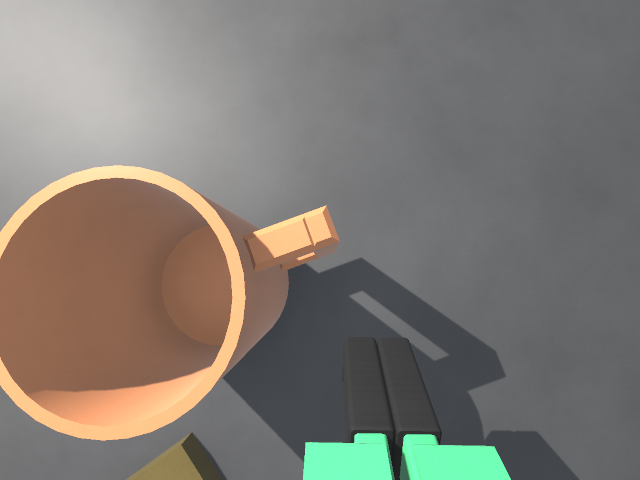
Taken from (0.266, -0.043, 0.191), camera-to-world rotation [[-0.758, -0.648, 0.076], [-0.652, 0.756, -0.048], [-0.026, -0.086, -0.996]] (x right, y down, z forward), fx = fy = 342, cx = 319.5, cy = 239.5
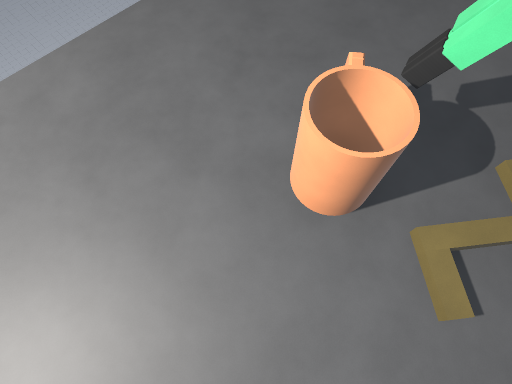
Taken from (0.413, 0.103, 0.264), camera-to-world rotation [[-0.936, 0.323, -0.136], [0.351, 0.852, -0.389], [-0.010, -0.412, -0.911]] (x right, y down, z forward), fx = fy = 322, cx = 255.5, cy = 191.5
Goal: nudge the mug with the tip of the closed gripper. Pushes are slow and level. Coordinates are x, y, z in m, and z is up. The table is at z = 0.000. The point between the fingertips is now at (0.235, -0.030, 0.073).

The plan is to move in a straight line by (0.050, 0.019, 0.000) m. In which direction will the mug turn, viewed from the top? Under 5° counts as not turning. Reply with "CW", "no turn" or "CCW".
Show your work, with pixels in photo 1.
The push goes from (374, 359) to (227, 304).
In photo 1, it goes mostly left.
The center of mass is at (206, 282). Projected to the push's height, it's at (176, 285).
The push's line passes through the center of mass.
Pushing left, through the center of mass, slides it with almost no turn.
Answer: no turn

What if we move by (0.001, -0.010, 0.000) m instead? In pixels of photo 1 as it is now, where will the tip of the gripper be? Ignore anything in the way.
(390, 334)

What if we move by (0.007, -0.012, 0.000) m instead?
(382, 316)

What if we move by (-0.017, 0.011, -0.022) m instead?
(383, 395)

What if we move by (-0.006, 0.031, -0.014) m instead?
(327, 424)
